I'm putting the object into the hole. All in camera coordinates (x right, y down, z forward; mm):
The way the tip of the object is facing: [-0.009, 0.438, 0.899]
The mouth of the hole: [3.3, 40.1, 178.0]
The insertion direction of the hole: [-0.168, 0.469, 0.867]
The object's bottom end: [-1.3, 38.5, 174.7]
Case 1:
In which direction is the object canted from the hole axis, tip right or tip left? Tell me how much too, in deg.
Right, 9°

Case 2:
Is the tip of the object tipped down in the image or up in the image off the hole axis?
Up

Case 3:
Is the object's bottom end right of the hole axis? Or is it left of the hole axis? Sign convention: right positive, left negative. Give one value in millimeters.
-5.1
